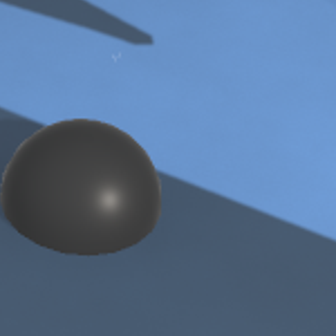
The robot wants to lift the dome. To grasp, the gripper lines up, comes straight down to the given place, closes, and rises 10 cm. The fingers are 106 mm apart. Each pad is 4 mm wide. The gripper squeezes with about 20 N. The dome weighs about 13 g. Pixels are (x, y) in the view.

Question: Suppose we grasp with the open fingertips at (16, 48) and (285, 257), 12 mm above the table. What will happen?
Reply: A finger catches its edge, and pushes it aside.
